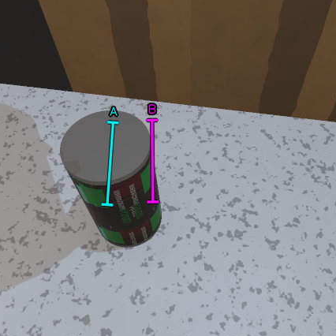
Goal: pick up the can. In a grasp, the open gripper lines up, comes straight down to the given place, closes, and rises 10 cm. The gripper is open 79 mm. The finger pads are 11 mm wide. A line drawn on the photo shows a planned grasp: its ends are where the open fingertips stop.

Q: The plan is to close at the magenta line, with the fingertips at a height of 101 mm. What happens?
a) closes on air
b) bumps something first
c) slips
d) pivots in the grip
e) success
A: c
